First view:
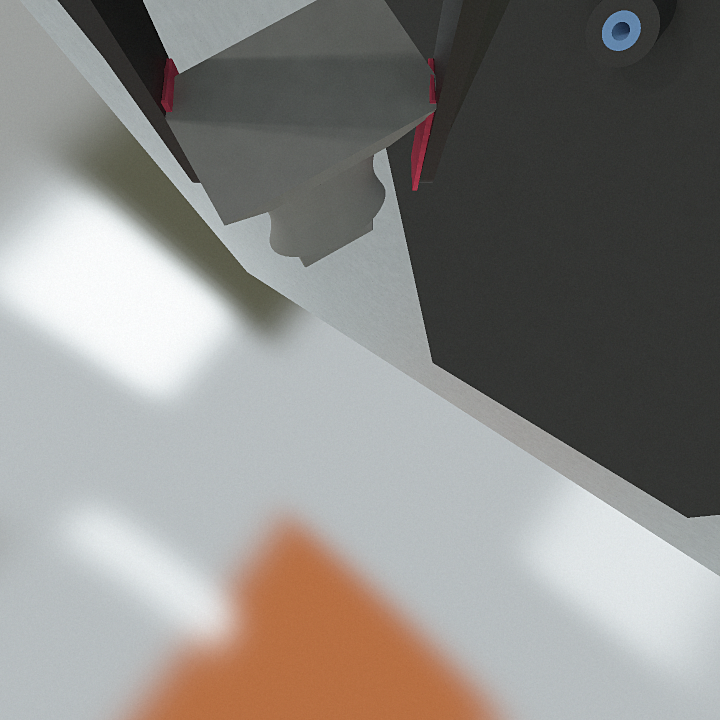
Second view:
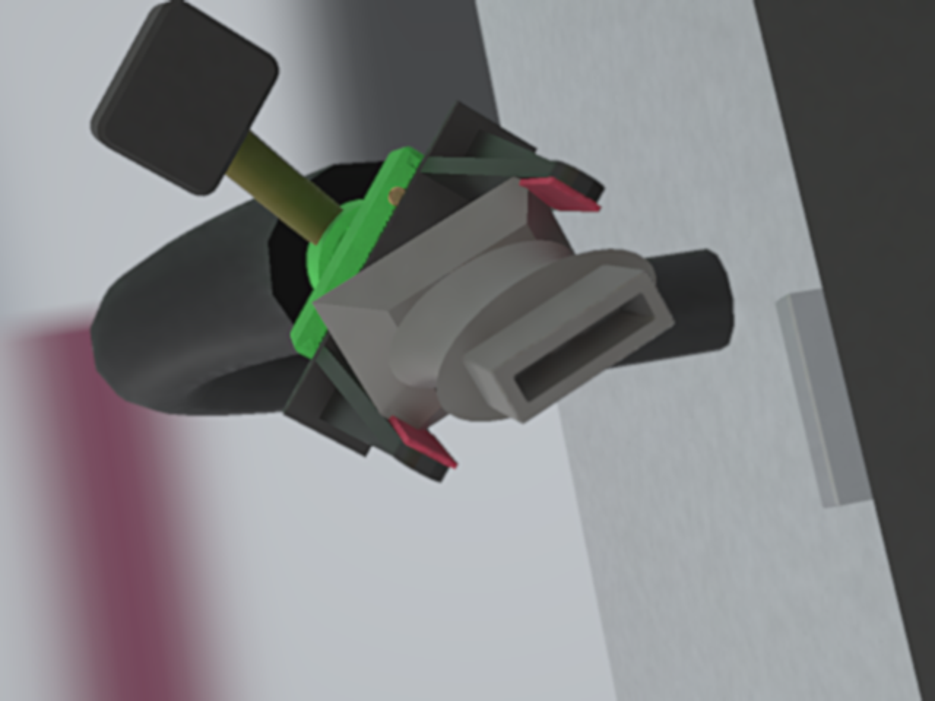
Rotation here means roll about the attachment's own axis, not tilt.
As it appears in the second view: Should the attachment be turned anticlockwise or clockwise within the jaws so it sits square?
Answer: Anticlockwise

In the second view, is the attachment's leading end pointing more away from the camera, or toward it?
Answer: Toward
